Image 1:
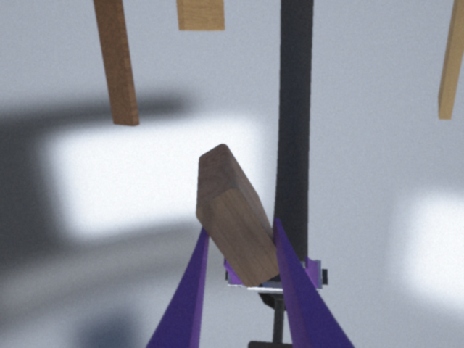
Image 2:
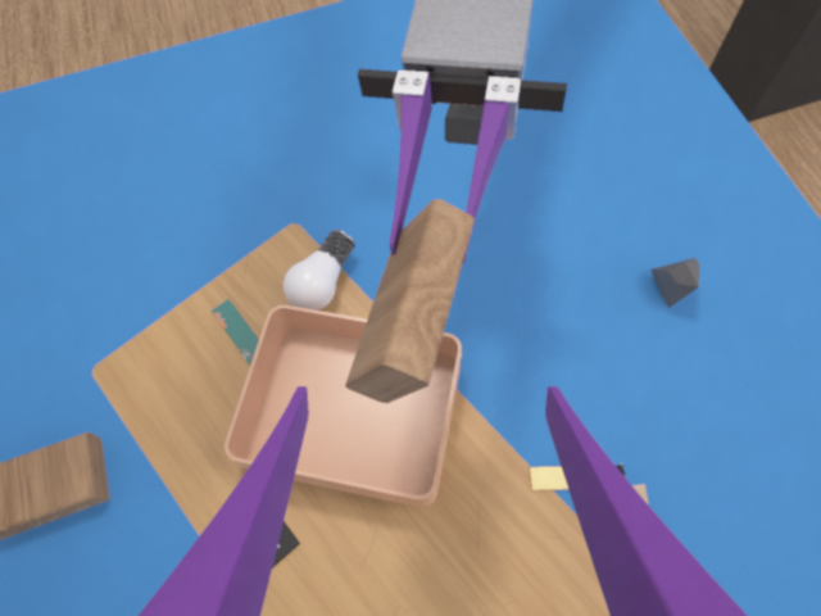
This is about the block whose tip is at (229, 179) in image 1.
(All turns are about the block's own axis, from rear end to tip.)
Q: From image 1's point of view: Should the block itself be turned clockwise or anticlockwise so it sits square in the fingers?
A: clockwise

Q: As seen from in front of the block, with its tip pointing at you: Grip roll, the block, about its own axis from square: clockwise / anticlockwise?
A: clockwise

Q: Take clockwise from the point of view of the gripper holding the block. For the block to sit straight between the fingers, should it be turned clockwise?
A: yes
